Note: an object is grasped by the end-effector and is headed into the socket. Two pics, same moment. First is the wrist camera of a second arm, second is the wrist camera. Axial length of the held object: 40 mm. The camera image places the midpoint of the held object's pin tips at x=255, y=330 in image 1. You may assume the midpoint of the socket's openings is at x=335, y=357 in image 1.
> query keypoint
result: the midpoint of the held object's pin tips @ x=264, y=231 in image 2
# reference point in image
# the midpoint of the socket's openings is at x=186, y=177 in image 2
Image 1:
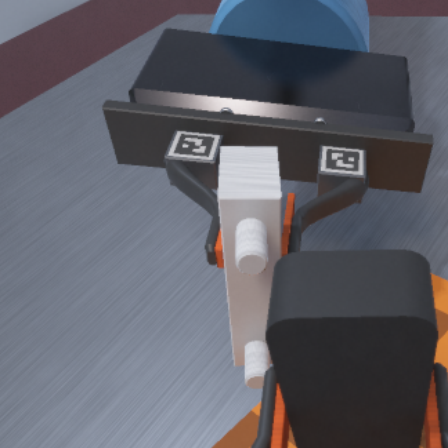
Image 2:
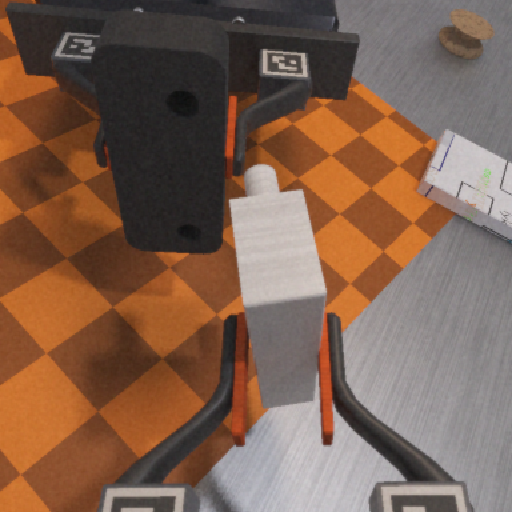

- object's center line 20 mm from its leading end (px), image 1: x=254, y=280
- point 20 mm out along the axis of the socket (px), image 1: x=337, y=294
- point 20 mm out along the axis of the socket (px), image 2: x=178, y=230
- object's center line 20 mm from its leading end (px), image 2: x=275, y=293
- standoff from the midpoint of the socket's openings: 0.013 m
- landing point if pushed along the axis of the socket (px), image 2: x=264, y=198
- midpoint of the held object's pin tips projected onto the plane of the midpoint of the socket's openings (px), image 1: x=249, y=372

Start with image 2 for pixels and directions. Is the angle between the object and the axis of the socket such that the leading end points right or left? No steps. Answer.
left

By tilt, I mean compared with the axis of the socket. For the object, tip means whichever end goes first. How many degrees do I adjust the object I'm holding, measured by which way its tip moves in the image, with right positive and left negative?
8.8°

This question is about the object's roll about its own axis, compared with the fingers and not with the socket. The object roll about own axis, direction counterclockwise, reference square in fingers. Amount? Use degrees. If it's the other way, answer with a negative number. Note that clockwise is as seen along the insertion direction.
-0.4

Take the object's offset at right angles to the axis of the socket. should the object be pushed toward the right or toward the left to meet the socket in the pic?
toward the left

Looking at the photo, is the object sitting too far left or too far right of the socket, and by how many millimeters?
Too far right, 23 mm

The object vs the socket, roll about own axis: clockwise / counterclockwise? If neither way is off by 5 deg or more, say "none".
counterclockwise

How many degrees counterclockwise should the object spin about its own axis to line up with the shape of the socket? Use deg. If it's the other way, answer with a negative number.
-7.9

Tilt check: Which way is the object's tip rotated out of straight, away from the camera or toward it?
The tip is rotated 5.4° toward the camera.

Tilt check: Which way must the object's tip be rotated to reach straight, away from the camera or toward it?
The tip must be rotated 5.4° away from the camera.

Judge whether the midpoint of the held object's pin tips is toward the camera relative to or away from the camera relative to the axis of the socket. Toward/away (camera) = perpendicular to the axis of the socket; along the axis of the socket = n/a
away

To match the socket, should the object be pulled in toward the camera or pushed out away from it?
Pulled in

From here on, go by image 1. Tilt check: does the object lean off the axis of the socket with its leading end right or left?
right

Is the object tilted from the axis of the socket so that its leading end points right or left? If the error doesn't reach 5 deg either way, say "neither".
right
